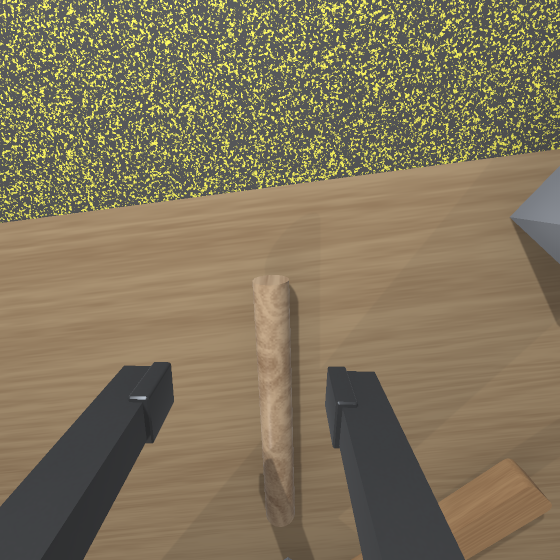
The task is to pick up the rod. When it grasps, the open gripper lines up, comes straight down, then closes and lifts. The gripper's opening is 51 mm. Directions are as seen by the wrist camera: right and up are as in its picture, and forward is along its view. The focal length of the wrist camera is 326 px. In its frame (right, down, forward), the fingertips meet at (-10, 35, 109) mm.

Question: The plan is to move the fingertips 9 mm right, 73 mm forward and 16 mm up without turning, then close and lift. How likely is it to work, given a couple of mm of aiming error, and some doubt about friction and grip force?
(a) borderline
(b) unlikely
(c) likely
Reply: c

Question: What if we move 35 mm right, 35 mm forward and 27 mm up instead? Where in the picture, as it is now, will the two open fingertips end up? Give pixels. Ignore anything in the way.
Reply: (278, 295) and (394, 298)

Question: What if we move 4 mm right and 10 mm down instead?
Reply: (184, 413) and (337, 417)

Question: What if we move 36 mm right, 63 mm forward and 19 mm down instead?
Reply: (281, 381) and (378, 383)
